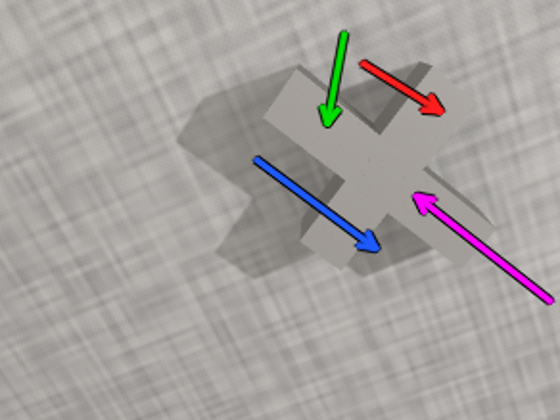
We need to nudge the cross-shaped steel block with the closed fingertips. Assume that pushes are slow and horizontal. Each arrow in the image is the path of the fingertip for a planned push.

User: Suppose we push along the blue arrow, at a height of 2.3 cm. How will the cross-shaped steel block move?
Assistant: It slides, and turns counterclockwise by about 45° (seen from above).
